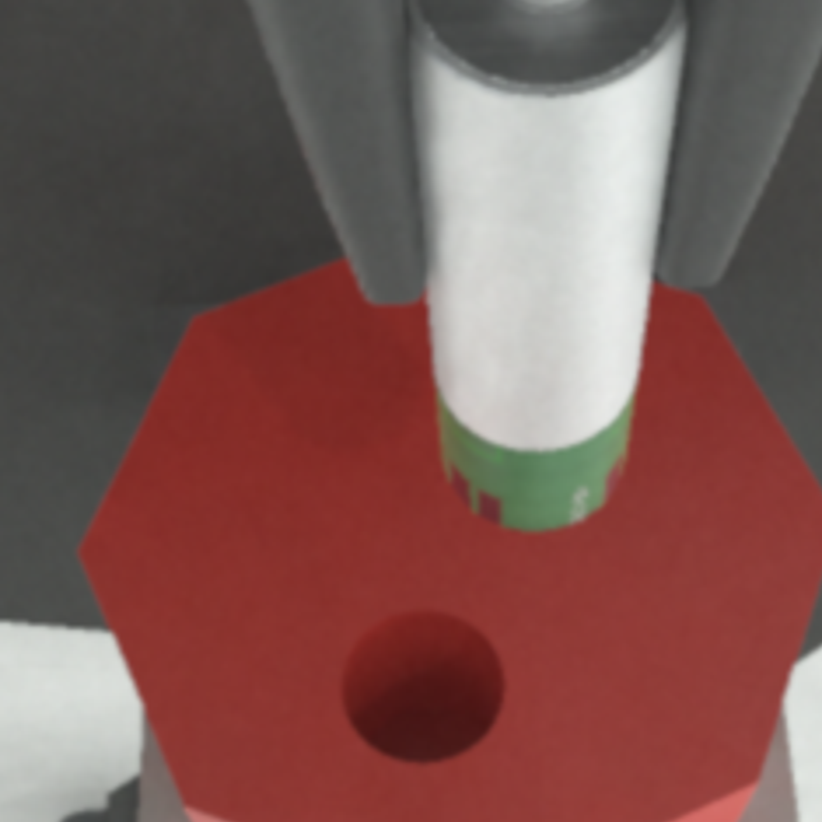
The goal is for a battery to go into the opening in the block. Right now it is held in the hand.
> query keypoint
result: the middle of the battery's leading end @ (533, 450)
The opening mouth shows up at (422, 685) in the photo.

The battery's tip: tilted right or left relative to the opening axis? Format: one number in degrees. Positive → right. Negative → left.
1
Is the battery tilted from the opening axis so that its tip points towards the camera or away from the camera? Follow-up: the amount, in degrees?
Away, 2°
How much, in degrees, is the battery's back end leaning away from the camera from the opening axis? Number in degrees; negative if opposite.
-2
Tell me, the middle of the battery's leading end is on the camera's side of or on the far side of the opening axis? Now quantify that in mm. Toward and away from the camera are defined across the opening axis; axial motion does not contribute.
Far side, 7 mm
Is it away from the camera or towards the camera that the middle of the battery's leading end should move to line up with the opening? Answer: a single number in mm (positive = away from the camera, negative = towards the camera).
-7
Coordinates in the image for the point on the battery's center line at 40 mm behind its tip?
(542, 113)
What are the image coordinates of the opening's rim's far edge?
(423, 610)
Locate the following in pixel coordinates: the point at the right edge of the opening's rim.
(504, 685)
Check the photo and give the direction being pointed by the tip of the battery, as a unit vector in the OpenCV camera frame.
[0.03, 0.34, 0.94]
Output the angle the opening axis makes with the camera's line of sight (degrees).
21°
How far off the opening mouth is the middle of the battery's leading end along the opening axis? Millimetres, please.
34 mm
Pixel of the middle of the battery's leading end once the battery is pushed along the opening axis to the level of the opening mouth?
(520, 621)
